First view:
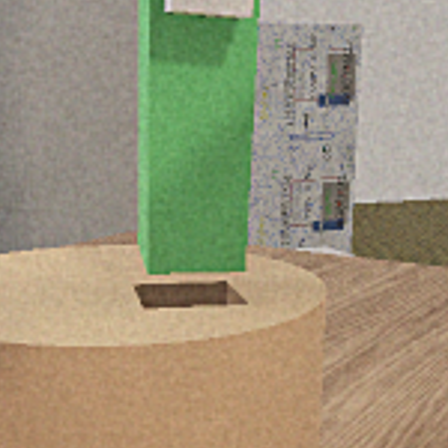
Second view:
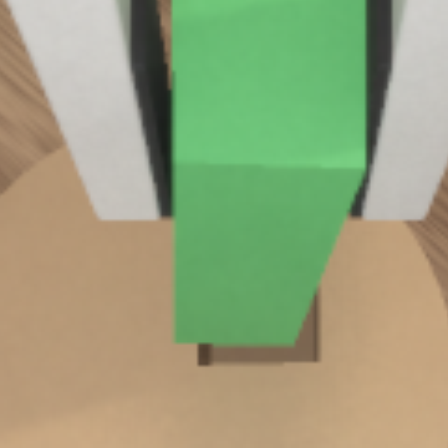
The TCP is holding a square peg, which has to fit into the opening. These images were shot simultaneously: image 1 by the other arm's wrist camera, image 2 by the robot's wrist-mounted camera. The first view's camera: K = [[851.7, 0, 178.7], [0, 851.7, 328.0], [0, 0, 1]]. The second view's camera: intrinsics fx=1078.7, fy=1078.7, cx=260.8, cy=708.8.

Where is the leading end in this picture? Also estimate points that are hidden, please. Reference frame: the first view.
[189, 258]
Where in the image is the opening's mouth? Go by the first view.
[188, 294]
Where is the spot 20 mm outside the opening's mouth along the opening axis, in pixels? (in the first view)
[187, 205]
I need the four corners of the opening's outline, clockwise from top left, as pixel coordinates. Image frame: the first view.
[132, 284], [227, 281], [249, 304], [143, 309]
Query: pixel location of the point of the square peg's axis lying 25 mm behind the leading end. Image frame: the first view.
[192, 148]
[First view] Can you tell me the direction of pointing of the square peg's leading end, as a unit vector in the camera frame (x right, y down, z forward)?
[-0.02, 0.93, 0.38]
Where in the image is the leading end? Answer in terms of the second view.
[233, 283]
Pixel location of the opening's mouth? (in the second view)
[257, 301]
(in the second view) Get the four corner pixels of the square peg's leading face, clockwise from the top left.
[173, 220], [293, 223], [293, 346], [174, 343]
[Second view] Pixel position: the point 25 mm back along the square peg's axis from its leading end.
[242, 232]
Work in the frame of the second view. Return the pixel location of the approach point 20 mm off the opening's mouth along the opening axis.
[253, 265]
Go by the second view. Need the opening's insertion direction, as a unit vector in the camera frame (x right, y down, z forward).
[0.03, -0.08, 1.00]
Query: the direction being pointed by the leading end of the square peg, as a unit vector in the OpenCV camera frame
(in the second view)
[-0.08, -0.07, 0.99]
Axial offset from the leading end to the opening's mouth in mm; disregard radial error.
7 mm
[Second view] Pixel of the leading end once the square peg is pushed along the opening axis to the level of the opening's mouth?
[236, 295]
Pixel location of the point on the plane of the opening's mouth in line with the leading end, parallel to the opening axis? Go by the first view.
[189, 289]
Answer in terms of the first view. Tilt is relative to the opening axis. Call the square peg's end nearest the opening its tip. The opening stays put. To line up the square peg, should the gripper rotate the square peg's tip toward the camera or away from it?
Rotate the tip 6° toward the camera.
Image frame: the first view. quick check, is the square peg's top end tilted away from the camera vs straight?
no
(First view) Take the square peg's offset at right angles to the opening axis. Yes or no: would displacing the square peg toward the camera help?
Yes
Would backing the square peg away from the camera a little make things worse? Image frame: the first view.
Yes
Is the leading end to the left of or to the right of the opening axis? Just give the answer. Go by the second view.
Left
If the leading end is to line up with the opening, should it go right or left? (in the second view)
Right
